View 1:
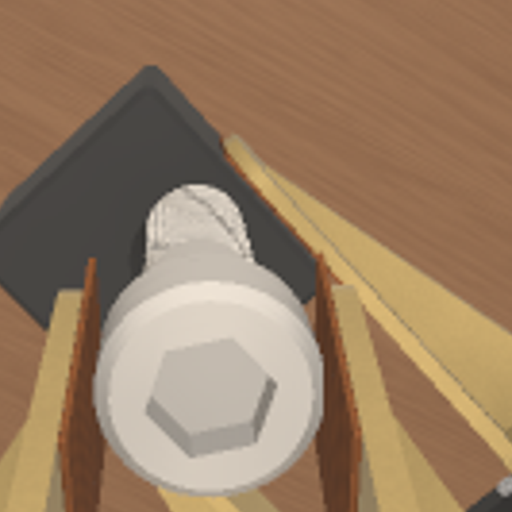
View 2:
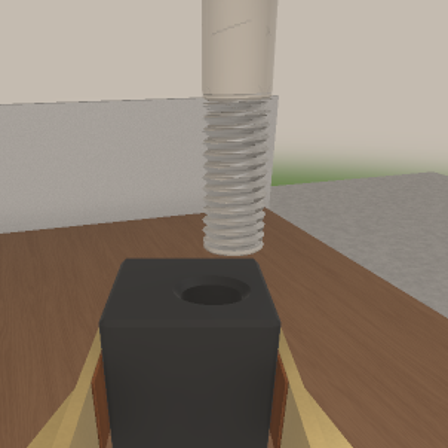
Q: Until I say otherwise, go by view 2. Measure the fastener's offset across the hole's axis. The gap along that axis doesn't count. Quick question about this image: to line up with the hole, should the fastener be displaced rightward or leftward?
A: It should be displaced leftward.
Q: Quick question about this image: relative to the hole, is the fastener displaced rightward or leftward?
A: It's displaced rightward.
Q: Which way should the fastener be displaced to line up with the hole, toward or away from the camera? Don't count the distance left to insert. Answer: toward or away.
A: toward
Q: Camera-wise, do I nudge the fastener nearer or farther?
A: nearer
